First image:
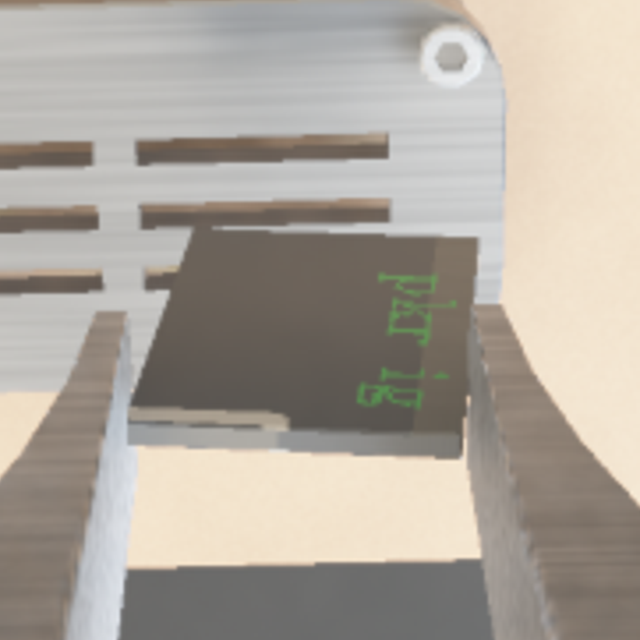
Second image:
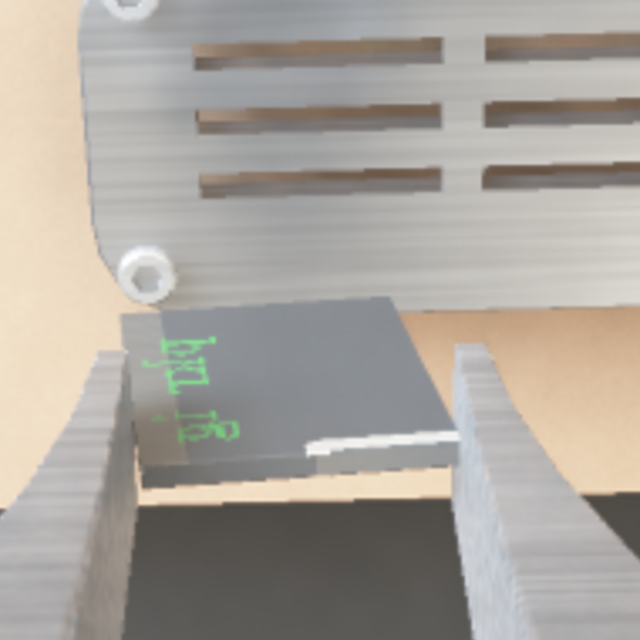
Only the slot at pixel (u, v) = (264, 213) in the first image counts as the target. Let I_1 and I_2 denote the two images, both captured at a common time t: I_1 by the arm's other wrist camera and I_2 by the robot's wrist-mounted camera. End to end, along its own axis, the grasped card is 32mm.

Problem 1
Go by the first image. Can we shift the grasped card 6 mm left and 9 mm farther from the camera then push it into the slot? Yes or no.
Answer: No. Tilt the grasped card's back end 6.9 degrees right and 3.0 degrees closer to the camera, pivoting on its leading end. Then make that move, and slide it straight in.
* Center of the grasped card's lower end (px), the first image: (335, 243)
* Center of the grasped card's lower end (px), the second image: (255, 315)
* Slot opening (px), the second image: (319, 119)
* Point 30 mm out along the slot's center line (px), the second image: (327, 229)
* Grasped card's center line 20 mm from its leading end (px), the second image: (283, 403)
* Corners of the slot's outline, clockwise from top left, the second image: (195, 109), (443, 103), (443, 128), (196, 135)
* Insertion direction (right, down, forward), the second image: [-0.01, -0.46, 0.89]
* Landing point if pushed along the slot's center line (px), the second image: (257, 202)
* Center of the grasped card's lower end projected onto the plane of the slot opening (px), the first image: (328, 128)
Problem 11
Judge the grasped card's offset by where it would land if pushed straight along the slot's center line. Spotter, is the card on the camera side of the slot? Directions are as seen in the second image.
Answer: No
